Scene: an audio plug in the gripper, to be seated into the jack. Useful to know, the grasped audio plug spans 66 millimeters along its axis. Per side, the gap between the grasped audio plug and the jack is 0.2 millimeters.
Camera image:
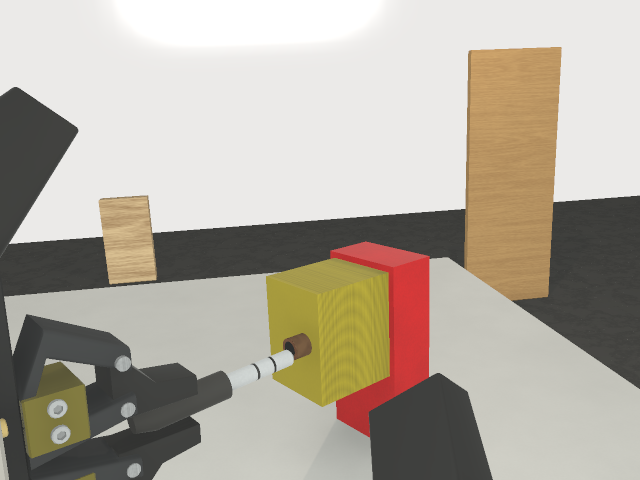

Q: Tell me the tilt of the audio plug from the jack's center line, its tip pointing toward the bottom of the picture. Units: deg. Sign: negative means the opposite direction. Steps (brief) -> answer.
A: Tip at (290,356)
50 mm back along its center line: (174,405)
If it were straight, that would be at (173,400)
The difference has a component of 4.7 px toward the bottom of the picture
At about 2.97 px/mm, that's 4.7 / 2.97 = 1.6 mm
Its rear end leans asin(1.6 / 50) = 2° that way, so its tip points toward the top of the picture
Answer: -2

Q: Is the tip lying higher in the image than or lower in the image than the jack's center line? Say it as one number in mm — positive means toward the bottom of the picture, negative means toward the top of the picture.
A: +2.7

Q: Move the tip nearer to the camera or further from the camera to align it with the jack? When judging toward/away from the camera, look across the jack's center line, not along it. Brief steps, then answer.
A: Tip at (290,356), jack at (289,349)
Gap along the axis ≈ 3.7 mm
Pushed straight in, it lands at (297,353)
Its miss has a component of 6.3 px nearer to the camera
Scale that way ≈ 1.36 px/mm
Offset = 6.3 / 1.36 = 4.6 mm
Answer: Further
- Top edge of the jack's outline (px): (286,341)
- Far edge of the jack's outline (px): (285,351)
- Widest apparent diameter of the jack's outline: 17 px
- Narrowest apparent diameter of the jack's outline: 9 px
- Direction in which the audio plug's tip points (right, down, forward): [0.77, -0.22, 0.60]
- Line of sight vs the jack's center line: 58°
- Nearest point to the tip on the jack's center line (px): (282,352)
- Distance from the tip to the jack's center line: 5.3 mm
